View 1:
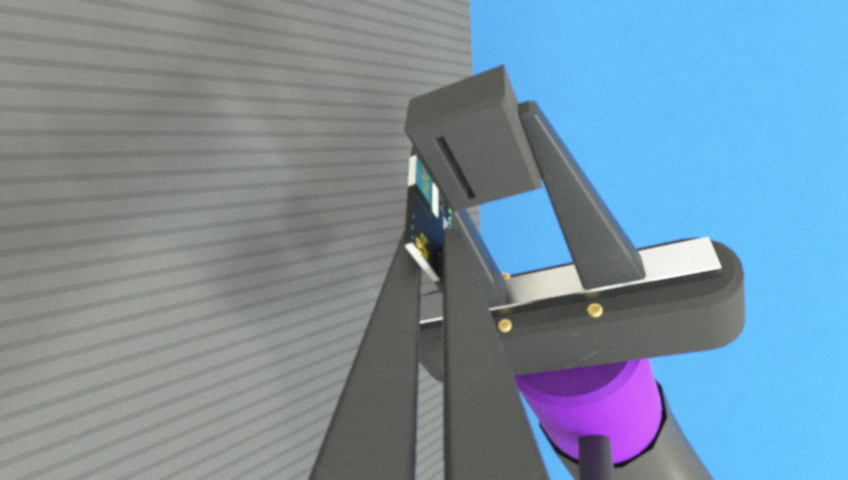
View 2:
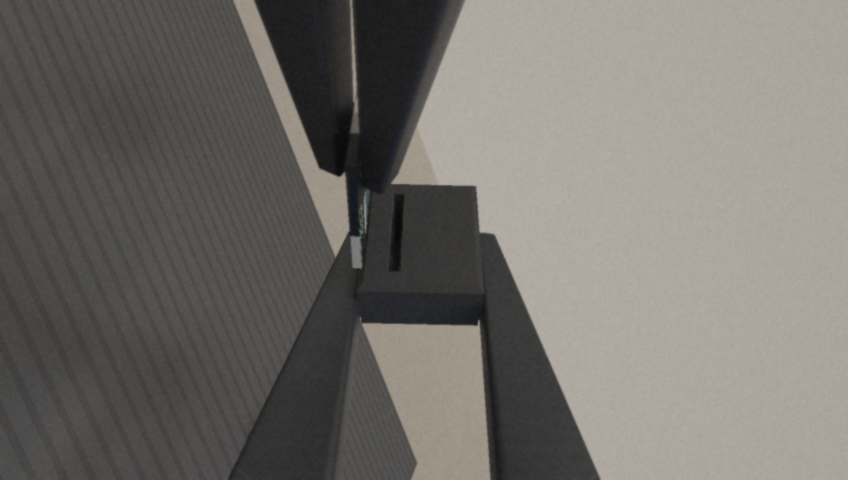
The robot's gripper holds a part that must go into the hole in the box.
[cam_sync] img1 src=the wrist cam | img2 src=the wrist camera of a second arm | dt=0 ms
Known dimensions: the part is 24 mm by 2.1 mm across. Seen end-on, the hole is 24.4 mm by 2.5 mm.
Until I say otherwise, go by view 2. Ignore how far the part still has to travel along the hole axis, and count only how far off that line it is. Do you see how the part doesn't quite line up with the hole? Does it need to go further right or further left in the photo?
It needs to go further right.

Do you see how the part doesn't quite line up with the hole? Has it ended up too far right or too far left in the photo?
It's ended up too far left.

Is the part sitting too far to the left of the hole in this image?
Yes

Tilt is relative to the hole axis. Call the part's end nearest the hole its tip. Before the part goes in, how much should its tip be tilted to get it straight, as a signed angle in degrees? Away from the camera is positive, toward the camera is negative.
-2°

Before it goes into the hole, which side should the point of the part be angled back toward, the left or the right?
It should be angled back toward the right.

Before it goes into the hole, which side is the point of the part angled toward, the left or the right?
It's angled toward the left.

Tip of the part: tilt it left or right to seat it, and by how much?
Right by 3°

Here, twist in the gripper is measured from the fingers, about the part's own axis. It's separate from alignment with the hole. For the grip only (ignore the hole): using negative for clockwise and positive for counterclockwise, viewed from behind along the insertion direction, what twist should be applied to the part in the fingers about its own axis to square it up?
-26°

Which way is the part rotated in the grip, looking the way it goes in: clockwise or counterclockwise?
counterclockwise

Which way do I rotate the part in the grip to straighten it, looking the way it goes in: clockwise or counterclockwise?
clockwise
